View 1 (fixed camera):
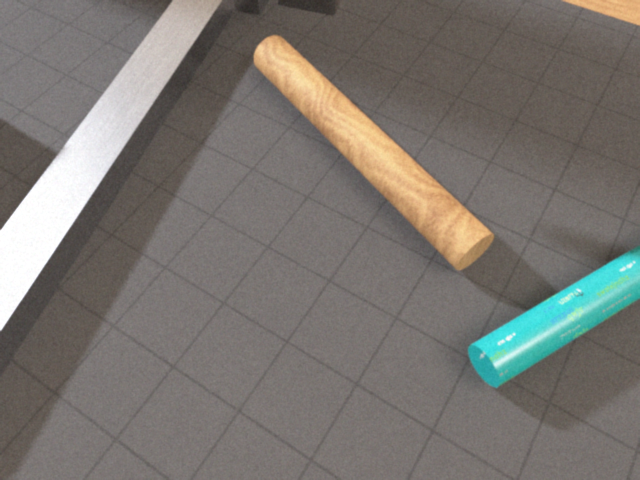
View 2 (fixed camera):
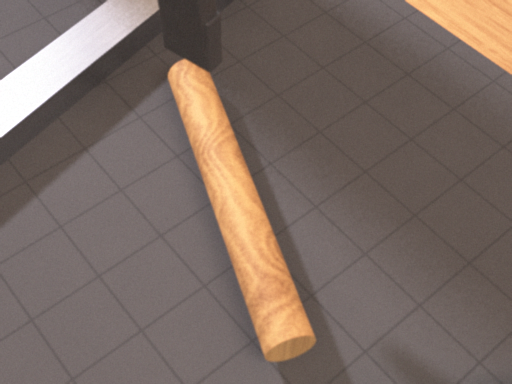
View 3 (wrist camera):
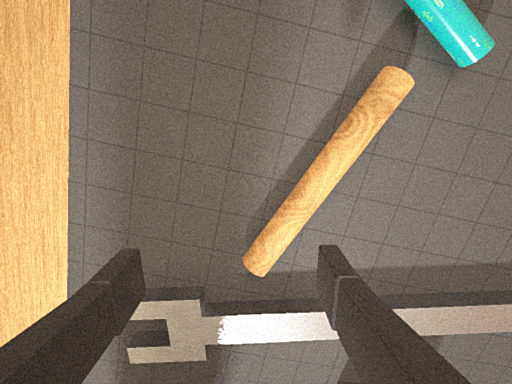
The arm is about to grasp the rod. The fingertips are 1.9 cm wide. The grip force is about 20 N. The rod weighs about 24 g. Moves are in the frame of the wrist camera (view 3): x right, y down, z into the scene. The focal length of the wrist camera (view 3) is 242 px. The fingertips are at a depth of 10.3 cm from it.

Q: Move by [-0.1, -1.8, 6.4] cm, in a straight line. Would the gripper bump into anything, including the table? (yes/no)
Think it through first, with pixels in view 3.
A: Path of the gripper's tip: [230, 269] to [238, 213]
Height above the table: 6.4 cm to -0.2 cm
After 4.6 cm, a finger hits the rod at [298, 215].
Answer: yes

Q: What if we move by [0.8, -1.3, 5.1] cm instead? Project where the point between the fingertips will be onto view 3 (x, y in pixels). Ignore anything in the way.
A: [251, 223]

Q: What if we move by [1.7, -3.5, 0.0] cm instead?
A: [271, 186]

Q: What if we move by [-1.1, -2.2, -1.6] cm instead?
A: [194, 222]
